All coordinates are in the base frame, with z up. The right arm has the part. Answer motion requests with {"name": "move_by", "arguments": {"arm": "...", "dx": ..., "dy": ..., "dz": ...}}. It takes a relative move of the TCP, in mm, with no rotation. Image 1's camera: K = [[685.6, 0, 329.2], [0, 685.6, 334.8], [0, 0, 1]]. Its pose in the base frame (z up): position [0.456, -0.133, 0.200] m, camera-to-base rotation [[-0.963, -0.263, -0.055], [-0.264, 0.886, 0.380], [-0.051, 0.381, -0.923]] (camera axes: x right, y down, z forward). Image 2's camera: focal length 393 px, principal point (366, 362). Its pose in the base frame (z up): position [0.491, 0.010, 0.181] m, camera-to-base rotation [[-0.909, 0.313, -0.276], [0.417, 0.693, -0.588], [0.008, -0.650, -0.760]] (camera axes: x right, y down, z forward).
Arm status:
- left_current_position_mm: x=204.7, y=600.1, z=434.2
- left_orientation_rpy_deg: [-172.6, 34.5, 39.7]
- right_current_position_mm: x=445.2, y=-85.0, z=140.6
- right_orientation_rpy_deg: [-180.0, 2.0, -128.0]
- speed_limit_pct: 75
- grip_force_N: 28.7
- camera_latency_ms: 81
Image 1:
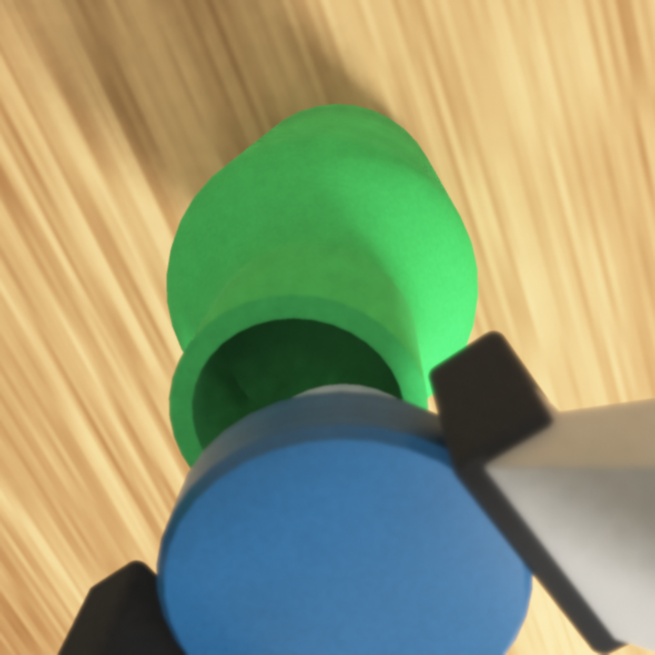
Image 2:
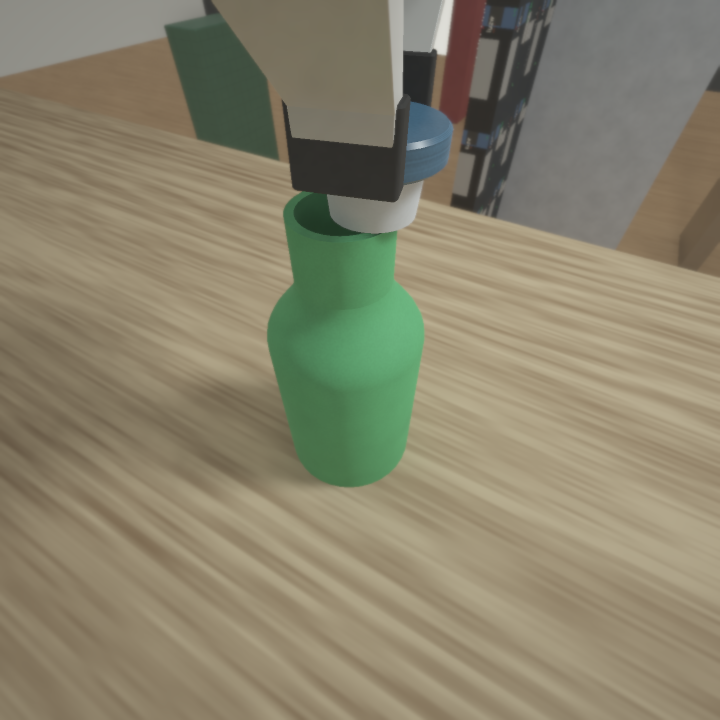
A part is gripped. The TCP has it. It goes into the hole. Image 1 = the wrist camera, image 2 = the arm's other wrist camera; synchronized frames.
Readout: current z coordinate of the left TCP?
434.2 mm

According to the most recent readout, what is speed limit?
75%
